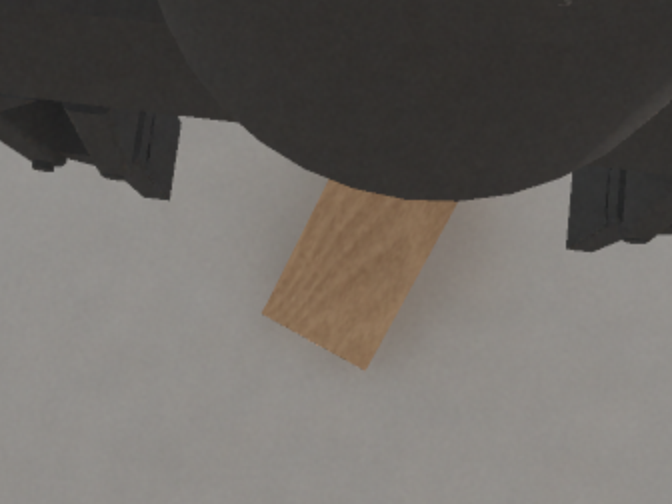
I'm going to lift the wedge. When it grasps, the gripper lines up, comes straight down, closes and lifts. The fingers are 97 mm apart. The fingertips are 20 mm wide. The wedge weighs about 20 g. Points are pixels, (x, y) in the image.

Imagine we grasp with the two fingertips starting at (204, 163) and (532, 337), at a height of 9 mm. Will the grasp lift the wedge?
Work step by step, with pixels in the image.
Way in: clear.
The fingers overlap it by 13 mm from their tips.
Width at the pads: 30 mm
Once gripped, the pads press on it head-on.
Weight: about 20 g
Center of mass: (382, 212), 9 mm horizontally from the middle of where it's gripped
The pads can hold that.
Answer: Yes
